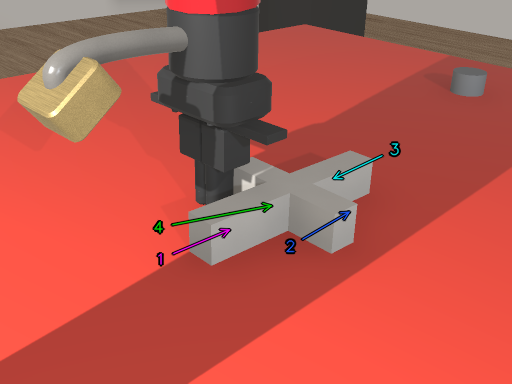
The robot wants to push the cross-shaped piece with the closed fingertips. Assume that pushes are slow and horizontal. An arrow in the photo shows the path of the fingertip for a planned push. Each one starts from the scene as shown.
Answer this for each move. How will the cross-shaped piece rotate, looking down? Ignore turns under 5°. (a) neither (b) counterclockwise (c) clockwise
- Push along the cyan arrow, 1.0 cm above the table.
a
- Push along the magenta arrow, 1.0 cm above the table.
a
